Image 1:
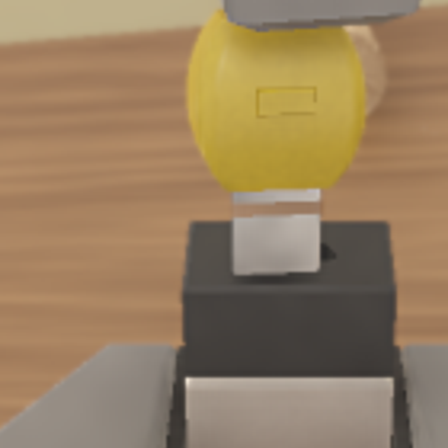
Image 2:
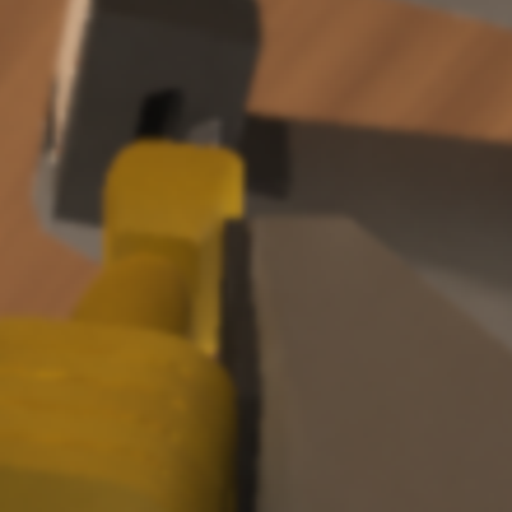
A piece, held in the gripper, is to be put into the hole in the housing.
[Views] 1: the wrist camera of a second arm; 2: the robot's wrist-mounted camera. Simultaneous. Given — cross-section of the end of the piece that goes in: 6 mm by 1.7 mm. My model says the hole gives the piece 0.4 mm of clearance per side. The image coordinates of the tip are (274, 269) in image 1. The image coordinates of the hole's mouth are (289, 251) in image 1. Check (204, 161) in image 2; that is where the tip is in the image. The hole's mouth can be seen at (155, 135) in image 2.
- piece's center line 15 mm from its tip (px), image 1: (275, 47)
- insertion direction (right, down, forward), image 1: [0.00, 0.84, 0.55]
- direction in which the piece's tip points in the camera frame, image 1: [-0.01, 0.93, 0.37]
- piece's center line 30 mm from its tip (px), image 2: (108, 413)
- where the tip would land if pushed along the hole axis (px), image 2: (204, 158)
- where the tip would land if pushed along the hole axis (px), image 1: (274, 274)
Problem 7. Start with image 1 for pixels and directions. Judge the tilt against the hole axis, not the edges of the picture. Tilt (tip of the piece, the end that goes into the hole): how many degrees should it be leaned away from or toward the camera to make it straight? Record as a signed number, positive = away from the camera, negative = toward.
11.5°
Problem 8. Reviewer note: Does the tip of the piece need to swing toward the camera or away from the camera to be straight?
The tip needs to swing 11.5° away from the camera.
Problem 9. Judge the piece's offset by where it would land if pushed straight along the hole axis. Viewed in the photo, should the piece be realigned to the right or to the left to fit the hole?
Right
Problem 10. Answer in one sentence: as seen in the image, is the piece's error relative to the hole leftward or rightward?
Its error is leftward.
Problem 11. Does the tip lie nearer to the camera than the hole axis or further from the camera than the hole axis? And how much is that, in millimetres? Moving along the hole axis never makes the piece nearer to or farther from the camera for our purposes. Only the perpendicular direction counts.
nearer, 3.3 mm
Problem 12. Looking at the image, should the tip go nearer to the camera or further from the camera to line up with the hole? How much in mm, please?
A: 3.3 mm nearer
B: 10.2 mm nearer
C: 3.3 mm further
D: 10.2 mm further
C
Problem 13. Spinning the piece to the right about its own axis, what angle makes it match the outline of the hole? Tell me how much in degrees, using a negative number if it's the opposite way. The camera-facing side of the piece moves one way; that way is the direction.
-9.9
